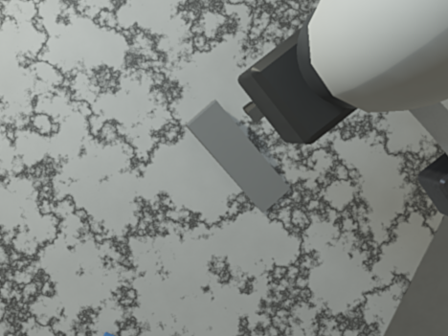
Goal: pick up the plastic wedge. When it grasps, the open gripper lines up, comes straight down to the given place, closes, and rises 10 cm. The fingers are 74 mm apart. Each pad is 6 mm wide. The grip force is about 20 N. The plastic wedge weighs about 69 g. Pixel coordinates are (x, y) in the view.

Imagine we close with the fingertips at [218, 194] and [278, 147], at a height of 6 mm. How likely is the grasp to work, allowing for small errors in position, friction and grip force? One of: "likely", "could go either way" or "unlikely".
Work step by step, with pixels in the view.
Way in: clear.
The fingers overlap it by 8 mm from their tips.
Width at the pads: 35 mm
Once gripped, the pads press on it head-on.
Weight: about 69 g
Center of mass: [227, 144], 33 mm horizontally from the middle of where it's gripped
The pads can hold that.
Answer: likely
